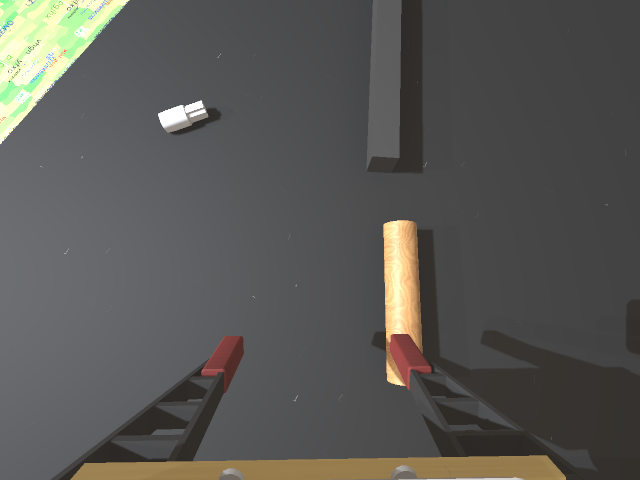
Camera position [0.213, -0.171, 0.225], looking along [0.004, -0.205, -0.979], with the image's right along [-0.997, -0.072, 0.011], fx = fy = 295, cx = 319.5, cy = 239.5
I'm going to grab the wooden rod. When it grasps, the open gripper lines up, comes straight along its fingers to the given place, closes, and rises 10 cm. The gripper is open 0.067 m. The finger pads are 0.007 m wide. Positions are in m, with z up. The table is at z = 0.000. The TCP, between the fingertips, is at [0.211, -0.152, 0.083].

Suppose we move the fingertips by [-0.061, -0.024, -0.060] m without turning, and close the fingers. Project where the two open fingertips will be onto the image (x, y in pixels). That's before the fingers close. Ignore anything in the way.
[360, 301] and [459, 300]

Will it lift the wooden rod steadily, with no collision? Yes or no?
No
